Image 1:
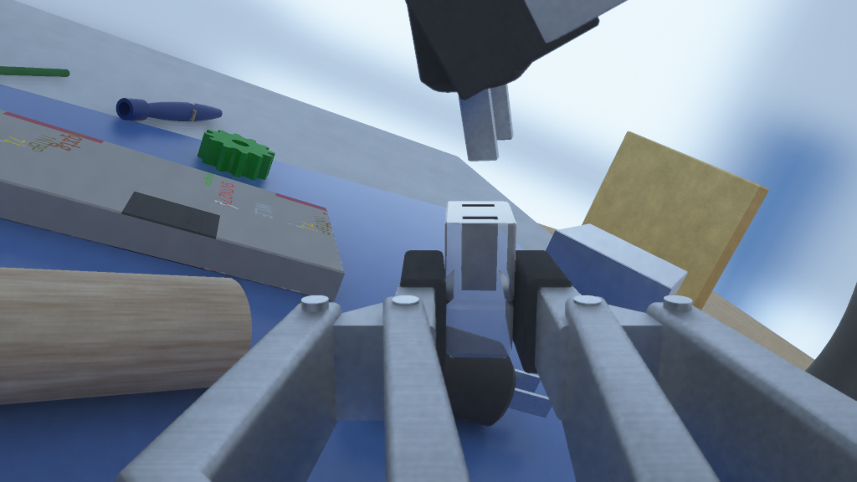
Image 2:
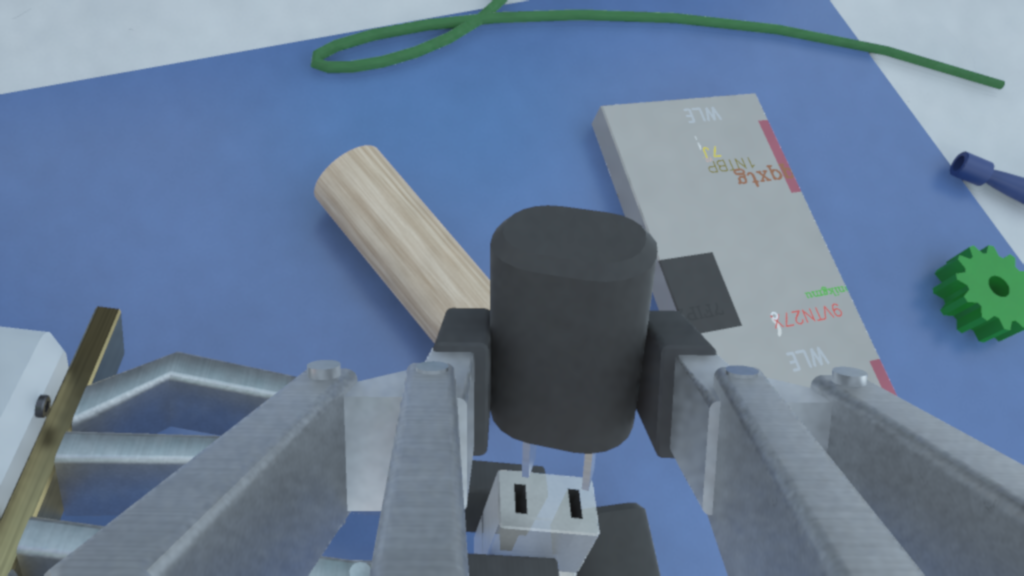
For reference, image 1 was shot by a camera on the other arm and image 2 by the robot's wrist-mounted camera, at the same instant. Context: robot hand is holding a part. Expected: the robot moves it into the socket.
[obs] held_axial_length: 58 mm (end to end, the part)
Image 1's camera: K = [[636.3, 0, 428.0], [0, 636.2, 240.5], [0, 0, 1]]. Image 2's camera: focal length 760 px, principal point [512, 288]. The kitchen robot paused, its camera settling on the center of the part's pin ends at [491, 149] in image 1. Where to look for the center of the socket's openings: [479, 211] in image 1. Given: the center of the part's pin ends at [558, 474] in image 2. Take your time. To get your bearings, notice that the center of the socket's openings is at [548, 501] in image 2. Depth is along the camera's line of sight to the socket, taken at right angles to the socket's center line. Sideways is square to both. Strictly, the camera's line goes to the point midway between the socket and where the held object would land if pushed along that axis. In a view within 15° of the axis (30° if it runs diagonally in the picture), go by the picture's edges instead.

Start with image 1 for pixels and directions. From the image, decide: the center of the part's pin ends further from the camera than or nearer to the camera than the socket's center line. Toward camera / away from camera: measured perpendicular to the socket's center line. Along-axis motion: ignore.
Nearer

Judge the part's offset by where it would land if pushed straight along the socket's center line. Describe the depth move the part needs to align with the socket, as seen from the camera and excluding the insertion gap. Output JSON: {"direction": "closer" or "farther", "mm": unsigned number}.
{"direction": "farther", "mm": 2}

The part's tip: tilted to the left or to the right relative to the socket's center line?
Right

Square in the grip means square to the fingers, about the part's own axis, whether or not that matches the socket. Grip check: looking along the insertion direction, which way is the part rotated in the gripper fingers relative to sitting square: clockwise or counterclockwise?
Clockwise

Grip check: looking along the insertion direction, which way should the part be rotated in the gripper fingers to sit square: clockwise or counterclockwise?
Counterclockwise

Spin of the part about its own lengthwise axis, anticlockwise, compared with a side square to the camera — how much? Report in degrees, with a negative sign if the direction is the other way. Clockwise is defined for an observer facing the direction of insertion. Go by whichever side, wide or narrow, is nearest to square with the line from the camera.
-17.8

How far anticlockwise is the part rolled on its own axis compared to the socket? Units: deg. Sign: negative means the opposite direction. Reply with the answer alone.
-18.7

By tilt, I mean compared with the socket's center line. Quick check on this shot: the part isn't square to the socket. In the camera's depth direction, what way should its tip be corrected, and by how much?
Toward the camera, 11.8°

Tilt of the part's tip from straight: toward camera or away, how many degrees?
Away, 11.8°
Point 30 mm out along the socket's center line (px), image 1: [481, 72]
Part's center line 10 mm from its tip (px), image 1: [485, 104]
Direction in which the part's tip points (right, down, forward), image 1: [0.17, 0.88, 0.44]
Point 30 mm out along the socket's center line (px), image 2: [585, 418]
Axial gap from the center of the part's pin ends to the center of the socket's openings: 14 mm
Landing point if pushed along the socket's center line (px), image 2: [541, 510]
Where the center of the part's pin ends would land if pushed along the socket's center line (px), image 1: [490, 213]

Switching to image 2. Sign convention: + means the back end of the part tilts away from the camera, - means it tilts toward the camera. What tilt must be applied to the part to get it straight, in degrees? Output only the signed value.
-3.6

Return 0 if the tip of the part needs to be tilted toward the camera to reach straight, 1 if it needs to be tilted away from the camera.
1
